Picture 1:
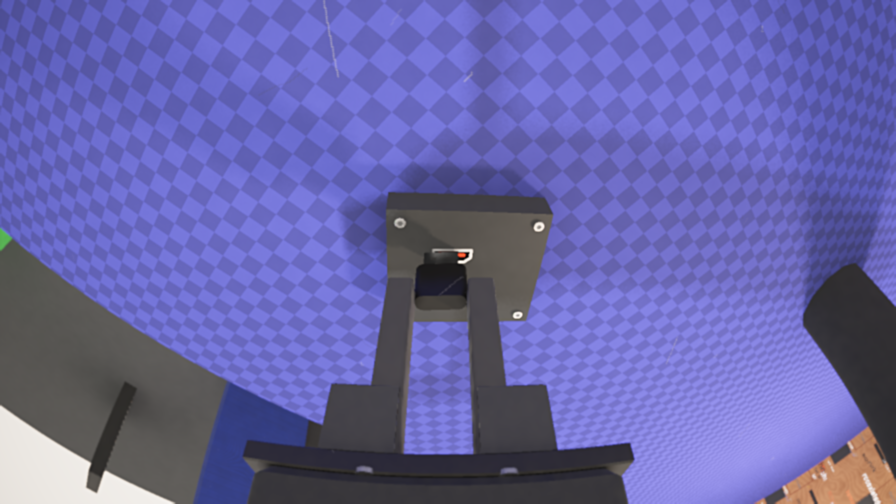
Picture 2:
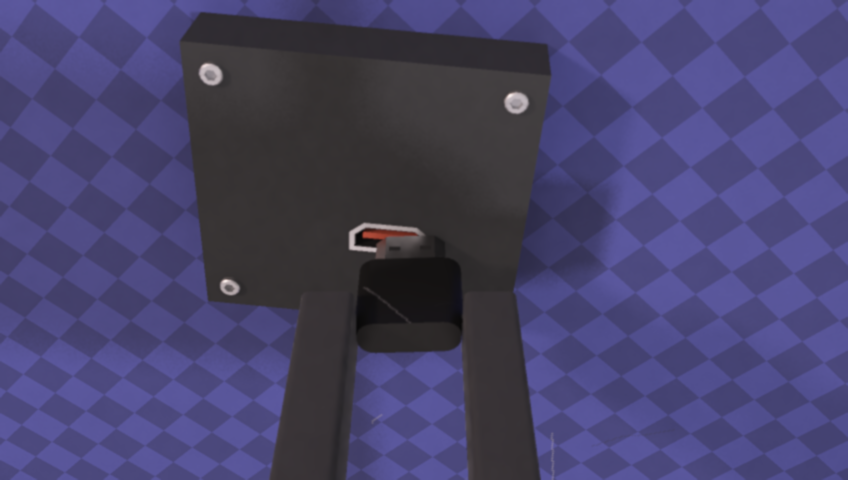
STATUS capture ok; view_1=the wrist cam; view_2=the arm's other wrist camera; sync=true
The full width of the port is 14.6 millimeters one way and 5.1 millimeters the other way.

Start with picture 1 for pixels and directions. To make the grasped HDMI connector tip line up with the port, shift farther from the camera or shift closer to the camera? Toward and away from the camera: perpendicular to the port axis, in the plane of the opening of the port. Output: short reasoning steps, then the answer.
Picture 1: tip at [441, 256], port at [452, 256]
Picture 2: tip at [410, 244], port at [389, 239]
Let g be the gap along the axis, d the offset away from picture 1's camera, and s the offset to the right in picture 1
s ≈ -4.3 mm
In picture 1 it looks -0.4 mm out along the axis: 0.61 g + 0.79 d + 0.02 s = -0.4
In picture 2 it looks 0.3 mm out along the axis: 0.6 g - 0.78 d + 0.18 s = 0.3
Solving: g = 0.6 mm, d = -0.9 mm
So: farther

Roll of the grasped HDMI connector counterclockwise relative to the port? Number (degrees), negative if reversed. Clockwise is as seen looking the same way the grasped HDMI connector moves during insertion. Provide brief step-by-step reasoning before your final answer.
Across its tip, its midline runs from [424, 256] to [458, 255]
Matched to the port, that would run from [424, 255] to [458, 257]
So it's rolled about 6° counterclockwise
So: 6
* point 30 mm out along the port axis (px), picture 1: [457, 306]
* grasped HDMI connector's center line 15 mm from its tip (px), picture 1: [441, 279]
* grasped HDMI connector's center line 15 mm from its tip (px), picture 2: [409, 291]
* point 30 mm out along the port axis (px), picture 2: [373, 340]
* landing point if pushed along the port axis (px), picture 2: [411, 242]
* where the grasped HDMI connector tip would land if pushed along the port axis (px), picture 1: [441, 255]
